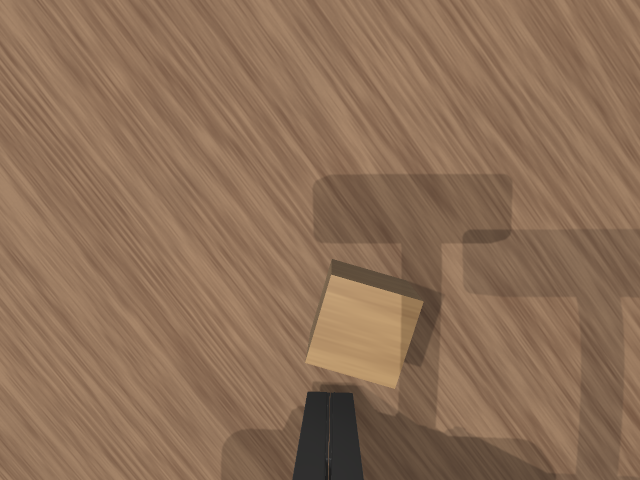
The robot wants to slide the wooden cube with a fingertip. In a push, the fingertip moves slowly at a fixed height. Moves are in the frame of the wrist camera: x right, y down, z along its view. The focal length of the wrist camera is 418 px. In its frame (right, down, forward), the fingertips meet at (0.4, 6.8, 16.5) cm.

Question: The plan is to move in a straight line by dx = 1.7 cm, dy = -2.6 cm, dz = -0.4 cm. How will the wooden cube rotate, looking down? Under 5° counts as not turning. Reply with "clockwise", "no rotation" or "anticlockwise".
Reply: anticlockwise
